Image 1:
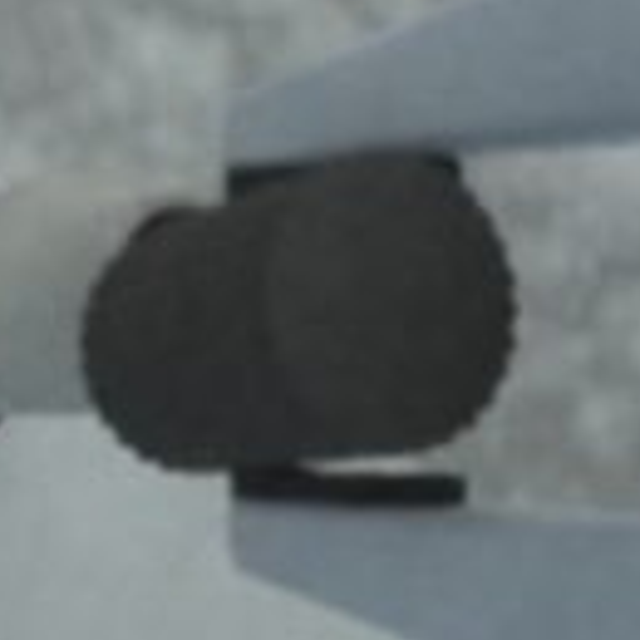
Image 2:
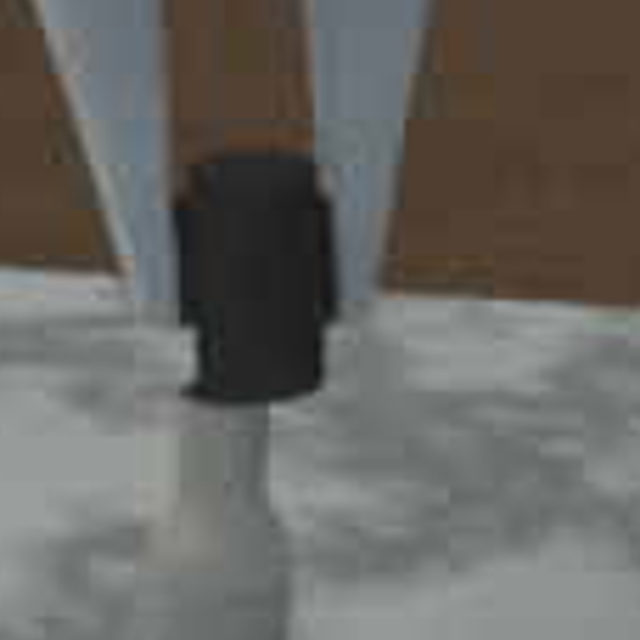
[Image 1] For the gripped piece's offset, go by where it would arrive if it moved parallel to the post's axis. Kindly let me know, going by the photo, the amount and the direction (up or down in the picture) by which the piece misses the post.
Down, 5.2 mm
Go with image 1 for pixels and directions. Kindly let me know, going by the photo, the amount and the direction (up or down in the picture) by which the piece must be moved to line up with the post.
Up, 5.2 mm
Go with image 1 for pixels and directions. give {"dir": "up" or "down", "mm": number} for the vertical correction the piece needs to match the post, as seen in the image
{"dir": "up", "mm": 5.2}
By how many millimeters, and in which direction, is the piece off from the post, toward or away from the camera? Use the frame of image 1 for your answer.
0.9 mm toward the camera
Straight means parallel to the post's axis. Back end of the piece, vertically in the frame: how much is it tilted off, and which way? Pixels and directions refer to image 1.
4°, up
